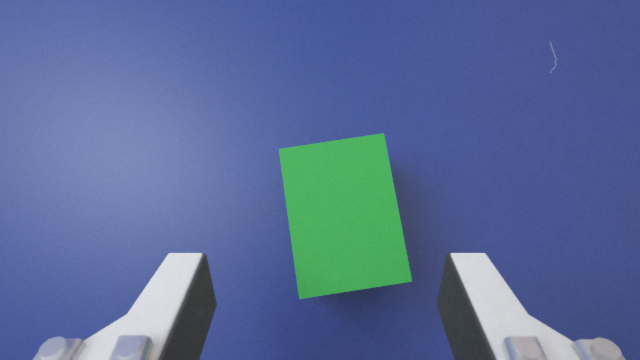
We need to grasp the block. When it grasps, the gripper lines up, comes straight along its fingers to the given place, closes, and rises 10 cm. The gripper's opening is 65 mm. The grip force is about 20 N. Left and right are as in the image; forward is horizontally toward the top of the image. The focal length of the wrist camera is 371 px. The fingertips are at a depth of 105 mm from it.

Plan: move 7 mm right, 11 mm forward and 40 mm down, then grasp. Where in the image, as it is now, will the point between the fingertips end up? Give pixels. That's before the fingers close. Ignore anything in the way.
(342, 242)

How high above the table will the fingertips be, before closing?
12 mm

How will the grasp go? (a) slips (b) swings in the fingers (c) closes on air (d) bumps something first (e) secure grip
e
